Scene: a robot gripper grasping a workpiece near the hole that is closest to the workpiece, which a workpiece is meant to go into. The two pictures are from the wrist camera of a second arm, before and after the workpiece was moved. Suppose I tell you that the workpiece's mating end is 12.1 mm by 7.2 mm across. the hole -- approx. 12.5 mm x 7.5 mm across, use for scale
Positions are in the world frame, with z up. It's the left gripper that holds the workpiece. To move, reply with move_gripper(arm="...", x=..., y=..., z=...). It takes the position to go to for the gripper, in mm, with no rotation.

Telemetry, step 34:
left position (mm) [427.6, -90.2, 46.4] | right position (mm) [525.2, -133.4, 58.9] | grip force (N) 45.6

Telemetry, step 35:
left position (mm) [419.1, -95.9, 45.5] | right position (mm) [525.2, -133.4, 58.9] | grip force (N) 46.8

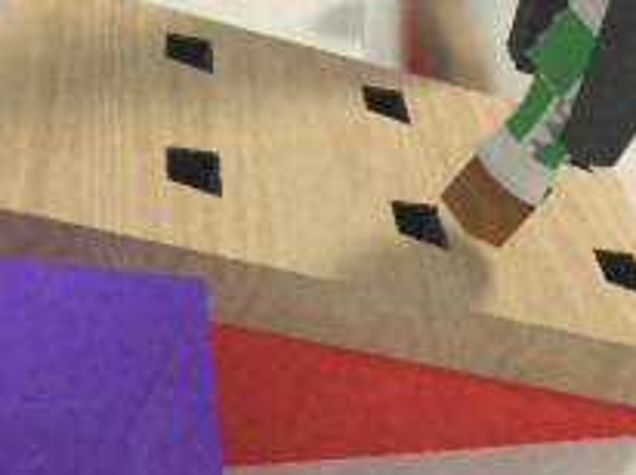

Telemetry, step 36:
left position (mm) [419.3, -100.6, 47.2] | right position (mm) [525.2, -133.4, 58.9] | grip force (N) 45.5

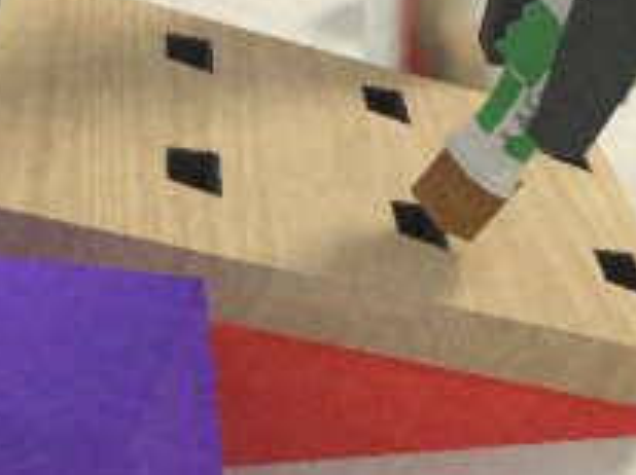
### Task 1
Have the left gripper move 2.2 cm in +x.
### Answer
move_gripper(arm="left", x=441.3, y=-100.6, z=47.2)
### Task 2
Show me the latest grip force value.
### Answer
45.5 N
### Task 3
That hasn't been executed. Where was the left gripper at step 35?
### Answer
[419.1, -95.9, 45.5]
